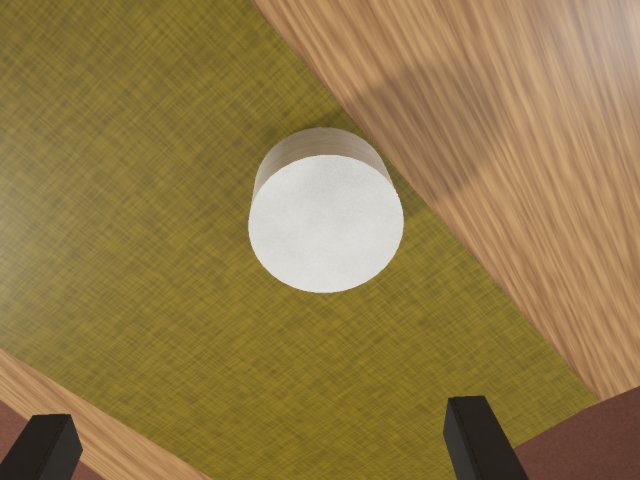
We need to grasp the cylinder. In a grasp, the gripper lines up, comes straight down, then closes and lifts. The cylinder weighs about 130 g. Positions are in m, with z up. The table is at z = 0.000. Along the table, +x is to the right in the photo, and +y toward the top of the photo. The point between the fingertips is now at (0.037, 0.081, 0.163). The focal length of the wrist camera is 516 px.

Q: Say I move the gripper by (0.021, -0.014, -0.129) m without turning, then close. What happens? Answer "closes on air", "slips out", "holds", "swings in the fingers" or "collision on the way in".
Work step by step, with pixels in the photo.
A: Open fingertips: (234, 222) and (413, 216)
Their height above the table: 0.034 m
Way in: clear.
The fingers overlap it by 0.005 m from their tips.
Width at the pads: 0.069 m
Once gripped, the pads press on it head-on.
Weight: about 130 g
Center of mass: (324, 209), 0.002 m horizontally from the middle of where it's gripped
The pads can hold that.
Answer: holds

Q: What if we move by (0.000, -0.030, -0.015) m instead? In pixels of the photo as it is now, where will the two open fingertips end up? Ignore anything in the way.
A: (121, 462) and (418, 449)

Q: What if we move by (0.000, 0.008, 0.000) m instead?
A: (68, 405) and (449, 389)

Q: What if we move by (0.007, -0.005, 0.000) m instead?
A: (112, 445) and (471, 428)
